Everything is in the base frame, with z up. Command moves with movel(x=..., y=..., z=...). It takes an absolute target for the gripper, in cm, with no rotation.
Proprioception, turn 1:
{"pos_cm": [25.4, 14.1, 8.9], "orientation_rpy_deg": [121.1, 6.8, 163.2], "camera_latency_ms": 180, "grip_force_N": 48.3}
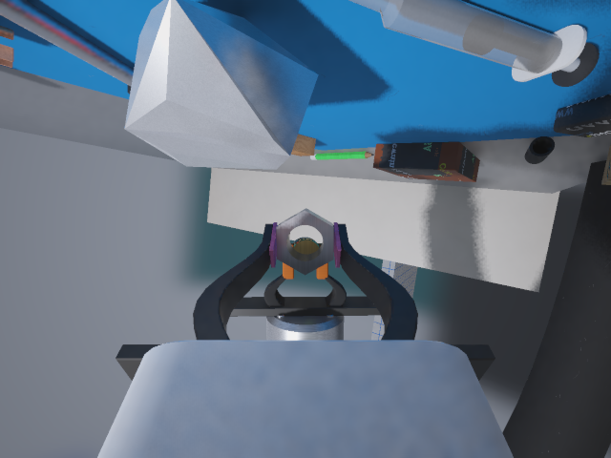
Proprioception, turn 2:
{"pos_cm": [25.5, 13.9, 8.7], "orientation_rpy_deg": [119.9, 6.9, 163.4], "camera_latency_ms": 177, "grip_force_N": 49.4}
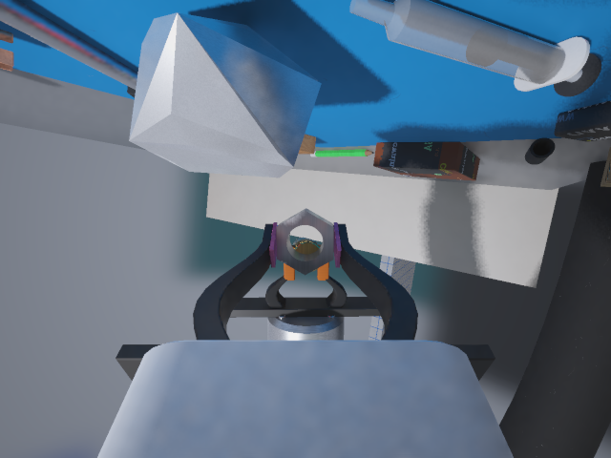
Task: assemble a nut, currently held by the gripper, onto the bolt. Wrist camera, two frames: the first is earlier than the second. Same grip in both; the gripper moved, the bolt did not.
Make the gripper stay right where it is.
movel(x=25.5, y=13.9, z=8.7)

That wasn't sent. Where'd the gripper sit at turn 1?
[25.4, 14.1, 8.9]
